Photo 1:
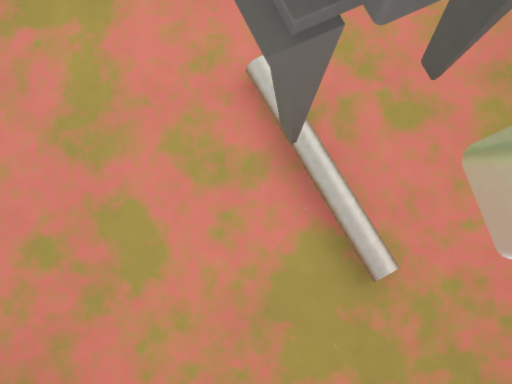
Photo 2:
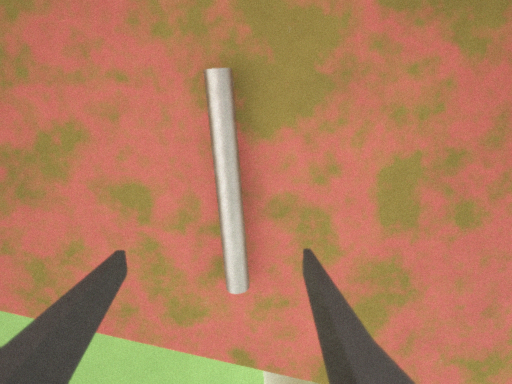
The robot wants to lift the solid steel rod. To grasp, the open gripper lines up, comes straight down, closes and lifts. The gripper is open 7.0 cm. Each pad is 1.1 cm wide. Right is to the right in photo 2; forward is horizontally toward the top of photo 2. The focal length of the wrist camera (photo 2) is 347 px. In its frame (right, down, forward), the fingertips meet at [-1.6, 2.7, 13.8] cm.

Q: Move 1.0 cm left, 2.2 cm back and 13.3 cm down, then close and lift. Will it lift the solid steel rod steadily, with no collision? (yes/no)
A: yes

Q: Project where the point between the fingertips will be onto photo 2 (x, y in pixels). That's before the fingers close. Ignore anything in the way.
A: [218, 202]

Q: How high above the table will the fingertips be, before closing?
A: 0.9 cm

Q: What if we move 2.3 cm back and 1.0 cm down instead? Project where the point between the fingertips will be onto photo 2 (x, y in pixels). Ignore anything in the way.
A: [218, 294]

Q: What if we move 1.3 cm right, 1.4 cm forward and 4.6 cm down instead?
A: [248, 191]
